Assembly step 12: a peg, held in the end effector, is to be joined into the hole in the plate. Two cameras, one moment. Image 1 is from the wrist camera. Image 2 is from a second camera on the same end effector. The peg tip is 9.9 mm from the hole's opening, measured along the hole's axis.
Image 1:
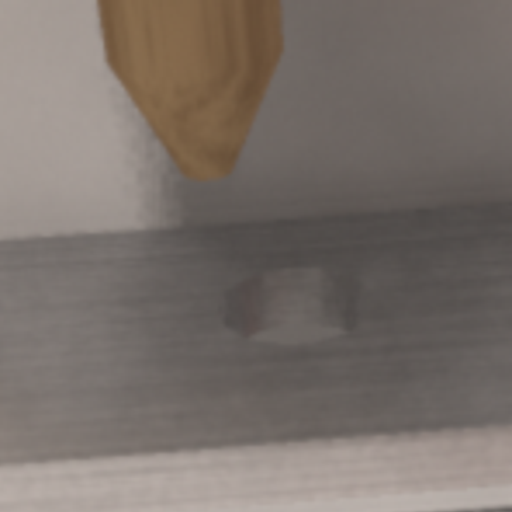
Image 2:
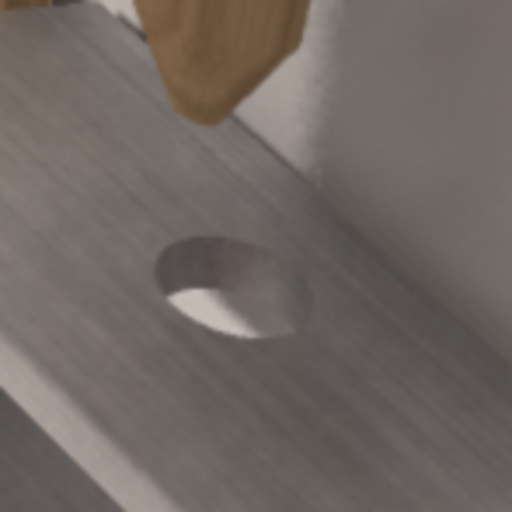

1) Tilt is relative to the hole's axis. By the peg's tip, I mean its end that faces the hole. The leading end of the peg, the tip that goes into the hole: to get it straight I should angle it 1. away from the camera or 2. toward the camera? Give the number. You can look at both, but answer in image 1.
1
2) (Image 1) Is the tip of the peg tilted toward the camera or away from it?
toward
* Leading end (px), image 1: x=207, y=172
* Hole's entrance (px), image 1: x=295, y=304
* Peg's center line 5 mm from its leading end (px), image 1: x=198, y=88
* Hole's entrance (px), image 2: x=236, y=285
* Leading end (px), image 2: x=196, y=111
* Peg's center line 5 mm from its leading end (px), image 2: x=209, y=35
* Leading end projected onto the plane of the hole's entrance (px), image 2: x=184, y=243
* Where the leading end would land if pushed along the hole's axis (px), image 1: x=224, y=312
